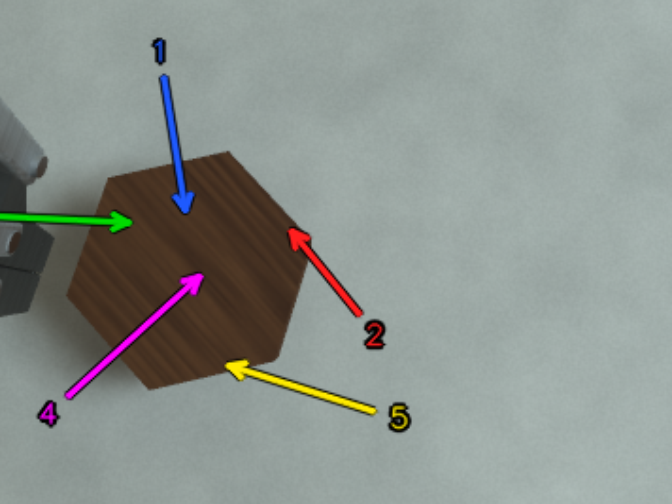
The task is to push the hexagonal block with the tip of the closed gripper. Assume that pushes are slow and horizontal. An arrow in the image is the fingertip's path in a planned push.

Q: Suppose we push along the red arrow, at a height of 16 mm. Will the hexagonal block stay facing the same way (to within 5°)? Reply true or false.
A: false
